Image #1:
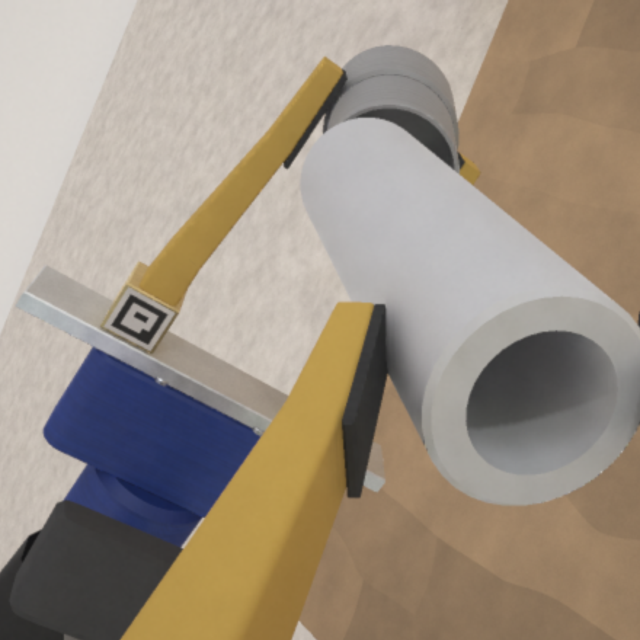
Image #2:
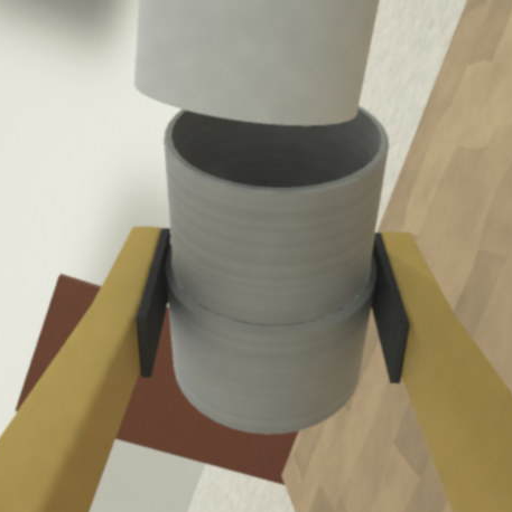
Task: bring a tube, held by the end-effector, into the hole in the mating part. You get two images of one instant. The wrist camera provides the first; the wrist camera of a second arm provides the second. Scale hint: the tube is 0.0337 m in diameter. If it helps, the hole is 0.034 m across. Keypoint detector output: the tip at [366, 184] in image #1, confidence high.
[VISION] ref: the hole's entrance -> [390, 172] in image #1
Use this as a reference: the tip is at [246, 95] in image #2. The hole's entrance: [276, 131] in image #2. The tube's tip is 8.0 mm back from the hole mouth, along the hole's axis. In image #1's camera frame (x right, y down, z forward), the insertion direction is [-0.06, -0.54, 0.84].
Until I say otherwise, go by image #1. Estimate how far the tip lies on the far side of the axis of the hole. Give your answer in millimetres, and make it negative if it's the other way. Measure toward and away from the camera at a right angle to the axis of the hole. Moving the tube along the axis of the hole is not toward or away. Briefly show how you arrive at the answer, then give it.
Image #1: tip at [366, 184], hole at [390, 172]
Image #2: tip at [246, 95], hole at [276, 131]
Let g be the gap along the axis, d the offset away from image #1's camera, and s the offset to the right in image #1
s ≈ -6.1 mm
In image #1 it looks 3.3 mm out along the axis: 0.36 g + 0.93 d + 0.03 s = 3.3
In image #2 it looks 5.2 mm out along the axis: 0.89 g - 0.39 d + 0.26 s = 5.2
Solving: g = 7.9 mm, d = 0.7 mm
So: +0.7
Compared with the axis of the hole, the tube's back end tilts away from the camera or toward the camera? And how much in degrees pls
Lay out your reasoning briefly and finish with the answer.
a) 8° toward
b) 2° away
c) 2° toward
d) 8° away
Tip at [366, 184]
50 mm back along its center line: [414, 244]
If it were straight, that would be at [358, 275]
The difference has a component of 30.9 px toward the camera
At about 4.33 px/mm, that's 30.9 / 4.33 = 7.1 mm
Its back end leans asin(7.1 / 50) = 8° that way, so its tip points away from the camera
So: a
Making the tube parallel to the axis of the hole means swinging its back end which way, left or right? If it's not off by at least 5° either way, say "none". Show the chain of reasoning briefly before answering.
Tip at [366, 184]
50 mm back along its center line: [414, 244]
If it were straight, that would be at [358, 275]
The difference has a component of 53.5 px right
At about 4.85 px/mm, that's 53.5 / 4.85 = 11.0 mm
Its back end leans asin(11.0 / 50) = 13° that way, so its tip points left
So: Left
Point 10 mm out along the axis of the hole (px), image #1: [390, 186]
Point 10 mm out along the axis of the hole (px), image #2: [278, 73]
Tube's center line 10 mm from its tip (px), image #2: [255, 26]
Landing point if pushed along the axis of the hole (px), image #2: [246, 142]
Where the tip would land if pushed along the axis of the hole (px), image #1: [367, 172]
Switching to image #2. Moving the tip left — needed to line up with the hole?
No
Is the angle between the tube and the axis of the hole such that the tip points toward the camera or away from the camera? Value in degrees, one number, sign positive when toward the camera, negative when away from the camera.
+14
